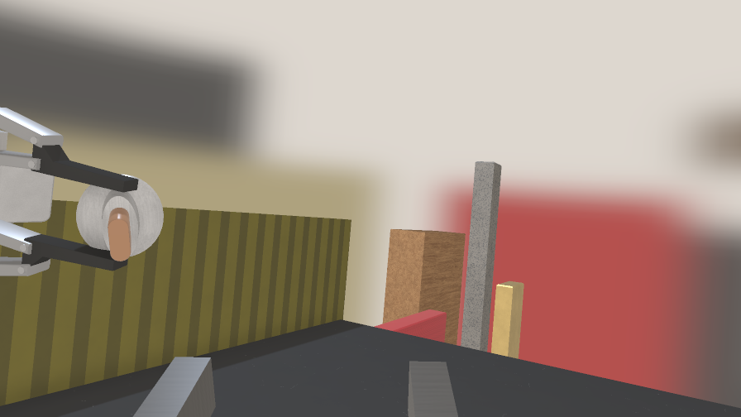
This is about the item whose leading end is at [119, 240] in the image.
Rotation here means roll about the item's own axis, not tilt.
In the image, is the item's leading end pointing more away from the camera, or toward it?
Toward
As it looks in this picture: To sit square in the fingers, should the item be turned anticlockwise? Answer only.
No
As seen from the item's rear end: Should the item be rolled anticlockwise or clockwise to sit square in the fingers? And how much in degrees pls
Anticlockwise, 11°
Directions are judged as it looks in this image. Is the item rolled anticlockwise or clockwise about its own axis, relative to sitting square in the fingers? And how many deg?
Anticlockwise, 11°
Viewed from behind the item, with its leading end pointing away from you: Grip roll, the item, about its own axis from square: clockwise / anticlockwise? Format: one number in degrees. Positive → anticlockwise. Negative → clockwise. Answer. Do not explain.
-11
